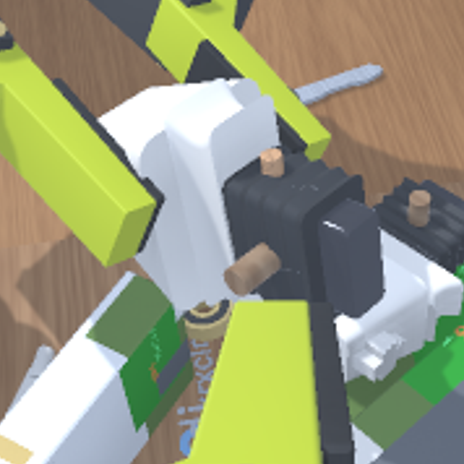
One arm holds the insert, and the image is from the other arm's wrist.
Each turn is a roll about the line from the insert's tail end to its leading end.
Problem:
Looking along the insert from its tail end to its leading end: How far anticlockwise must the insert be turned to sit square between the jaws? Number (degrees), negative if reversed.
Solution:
14.3
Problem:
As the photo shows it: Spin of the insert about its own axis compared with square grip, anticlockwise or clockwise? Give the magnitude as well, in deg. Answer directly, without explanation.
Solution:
anticlockwise, 14.3°
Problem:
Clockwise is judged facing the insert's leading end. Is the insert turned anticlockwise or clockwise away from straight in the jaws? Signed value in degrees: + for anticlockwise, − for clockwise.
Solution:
14.3
